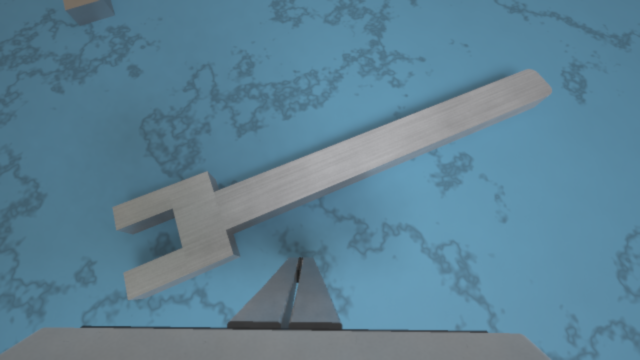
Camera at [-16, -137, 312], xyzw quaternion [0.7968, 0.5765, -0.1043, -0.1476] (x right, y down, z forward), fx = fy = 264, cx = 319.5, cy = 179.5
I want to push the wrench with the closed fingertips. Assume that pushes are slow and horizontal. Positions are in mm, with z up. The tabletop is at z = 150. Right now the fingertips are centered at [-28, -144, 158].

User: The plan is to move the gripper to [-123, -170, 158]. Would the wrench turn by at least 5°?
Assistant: Yes

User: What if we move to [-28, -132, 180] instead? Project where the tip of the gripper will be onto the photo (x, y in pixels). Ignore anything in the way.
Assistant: [320, 252]

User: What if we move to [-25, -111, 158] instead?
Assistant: [357, 249]

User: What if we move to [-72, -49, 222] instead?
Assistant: [473, 77]

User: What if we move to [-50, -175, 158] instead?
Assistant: [237, 243]
